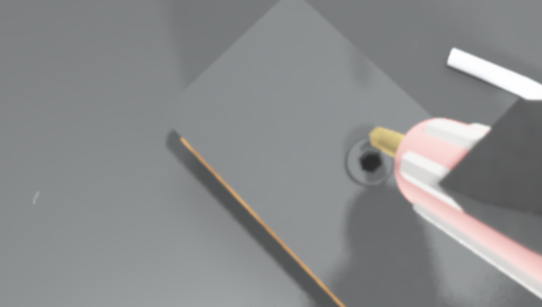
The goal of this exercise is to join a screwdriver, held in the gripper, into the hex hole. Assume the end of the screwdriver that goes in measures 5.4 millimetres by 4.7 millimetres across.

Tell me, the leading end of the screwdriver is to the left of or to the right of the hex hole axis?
right
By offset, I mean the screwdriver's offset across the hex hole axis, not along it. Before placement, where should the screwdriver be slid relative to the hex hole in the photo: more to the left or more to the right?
It should be slid more to the left.
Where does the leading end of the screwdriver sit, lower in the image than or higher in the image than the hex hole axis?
higher
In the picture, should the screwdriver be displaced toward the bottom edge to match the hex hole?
Yes
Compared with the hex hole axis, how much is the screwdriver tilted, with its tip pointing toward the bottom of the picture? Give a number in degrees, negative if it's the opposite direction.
-19
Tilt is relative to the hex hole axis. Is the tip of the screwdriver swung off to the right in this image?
No.
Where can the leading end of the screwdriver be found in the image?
[378, 137]
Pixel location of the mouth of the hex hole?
[369, 160]
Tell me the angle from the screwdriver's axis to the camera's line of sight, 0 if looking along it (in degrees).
16°
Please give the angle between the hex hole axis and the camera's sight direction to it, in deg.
12°
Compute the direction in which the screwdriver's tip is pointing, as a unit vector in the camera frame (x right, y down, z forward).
[-0.26, 0.00, 0.97]
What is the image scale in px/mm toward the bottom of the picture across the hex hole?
3.8
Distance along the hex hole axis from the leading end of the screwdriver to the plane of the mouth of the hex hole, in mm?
Hard to tell from nearly end-on: roughly 0 to 15 mm. A side view would settle it.
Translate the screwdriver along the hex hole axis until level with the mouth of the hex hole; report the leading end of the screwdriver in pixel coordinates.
[381, 146]
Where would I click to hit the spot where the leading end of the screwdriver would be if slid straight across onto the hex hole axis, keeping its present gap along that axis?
[366, 151]
